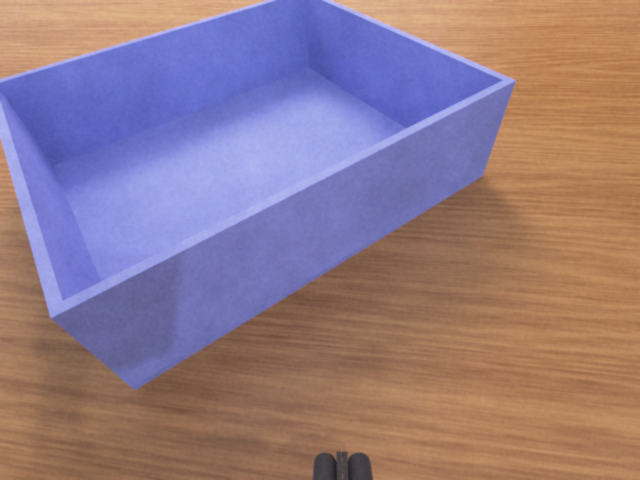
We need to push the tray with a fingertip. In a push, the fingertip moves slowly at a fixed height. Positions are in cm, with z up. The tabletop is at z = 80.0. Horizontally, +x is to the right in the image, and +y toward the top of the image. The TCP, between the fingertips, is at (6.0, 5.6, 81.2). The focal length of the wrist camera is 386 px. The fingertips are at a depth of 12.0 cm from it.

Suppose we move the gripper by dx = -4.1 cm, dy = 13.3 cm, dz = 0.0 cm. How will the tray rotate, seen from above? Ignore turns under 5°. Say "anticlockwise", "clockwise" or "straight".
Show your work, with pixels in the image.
The push goes from (342, 466) to (257, 186).
In the image, it goes mostly up.
The center of mass is at (248, 146). Projected to the push's height, it's at (250, 156).
The push's line passes through the center of mass.
Pushing up, through the center of mass, slides it with almost no turn.
Answer: straight

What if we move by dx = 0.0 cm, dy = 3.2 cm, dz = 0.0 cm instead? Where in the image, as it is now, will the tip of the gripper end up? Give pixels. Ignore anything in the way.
(338, 365)
